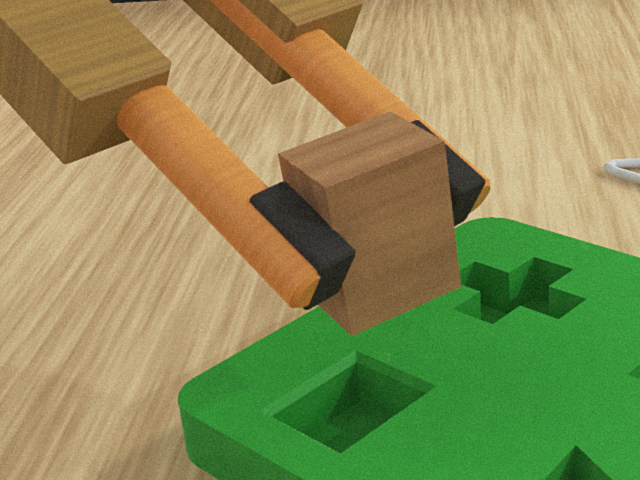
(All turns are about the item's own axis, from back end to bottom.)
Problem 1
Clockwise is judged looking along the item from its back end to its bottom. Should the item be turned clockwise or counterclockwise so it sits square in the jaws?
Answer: counterclockwise
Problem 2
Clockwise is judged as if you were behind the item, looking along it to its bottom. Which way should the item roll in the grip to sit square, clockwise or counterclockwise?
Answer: counterclockwise
